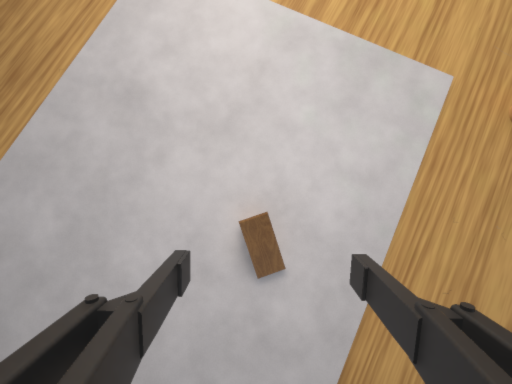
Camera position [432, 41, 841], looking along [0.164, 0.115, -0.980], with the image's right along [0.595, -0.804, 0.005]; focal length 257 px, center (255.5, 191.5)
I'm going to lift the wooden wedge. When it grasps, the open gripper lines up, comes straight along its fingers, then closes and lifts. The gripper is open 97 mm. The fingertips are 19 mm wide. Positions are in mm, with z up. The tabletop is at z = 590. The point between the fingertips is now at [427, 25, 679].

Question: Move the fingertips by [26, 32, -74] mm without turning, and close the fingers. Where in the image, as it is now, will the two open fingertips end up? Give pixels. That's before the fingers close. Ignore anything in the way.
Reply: [201, 213] and [306, 215]

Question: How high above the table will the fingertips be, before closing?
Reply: 15 mm

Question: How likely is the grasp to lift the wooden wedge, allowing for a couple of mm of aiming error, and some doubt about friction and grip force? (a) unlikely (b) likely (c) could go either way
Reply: b
